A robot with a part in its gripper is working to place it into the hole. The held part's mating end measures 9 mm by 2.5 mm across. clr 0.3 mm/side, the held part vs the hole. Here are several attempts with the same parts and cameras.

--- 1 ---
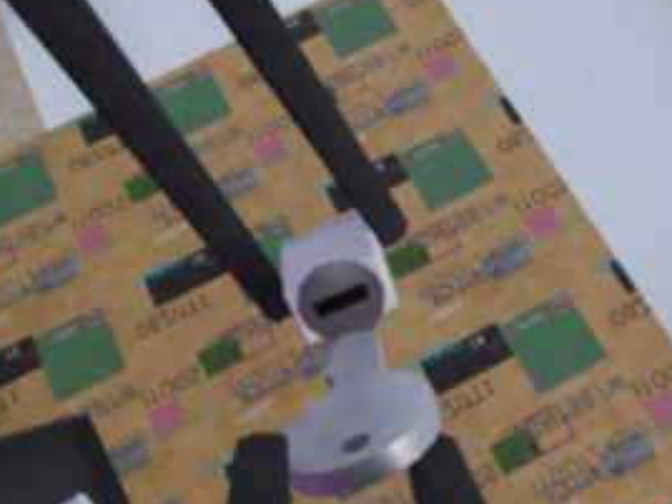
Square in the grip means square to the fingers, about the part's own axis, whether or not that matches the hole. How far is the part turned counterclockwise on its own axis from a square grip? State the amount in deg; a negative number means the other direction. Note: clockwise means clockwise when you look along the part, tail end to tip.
25
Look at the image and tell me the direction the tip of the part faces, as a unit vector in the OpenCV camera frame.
[-0.02, -0.21, 0.98]

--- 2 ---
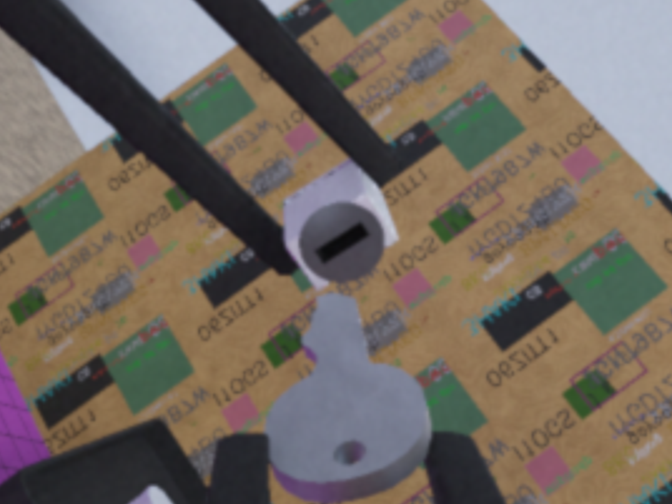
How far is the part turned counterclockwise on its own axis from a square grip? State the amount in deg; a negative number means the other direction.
16
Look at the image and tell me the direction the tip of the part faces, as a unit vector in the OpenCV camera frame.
[-0.10, -0.42, 0.90]

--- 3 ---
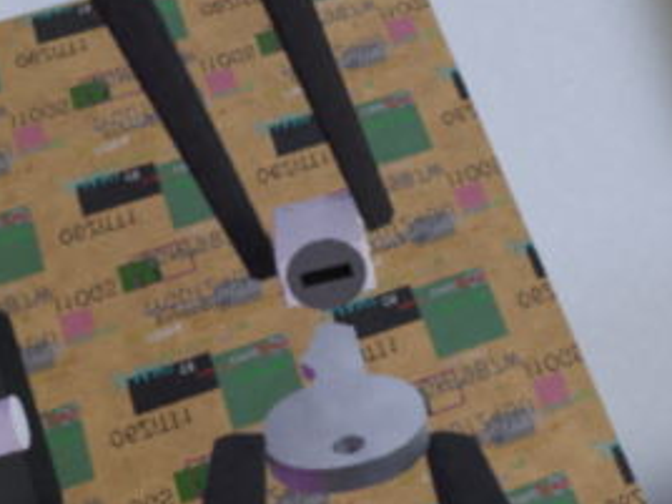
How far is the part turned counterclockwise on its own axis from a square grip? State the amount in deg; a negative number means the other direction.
13
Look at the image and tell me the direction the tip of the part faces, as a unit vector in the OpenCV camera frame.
[-0.10, -0.26, 0.96]

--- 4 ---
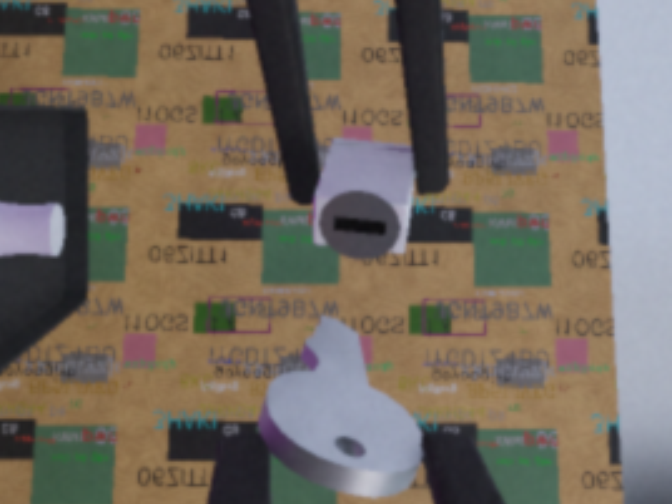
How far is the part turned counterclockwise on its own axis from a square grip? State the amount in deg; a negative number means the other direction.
-16
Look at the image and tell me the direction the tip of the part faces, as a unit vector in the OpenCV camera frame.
[-0.07, -0.30, 0.95]
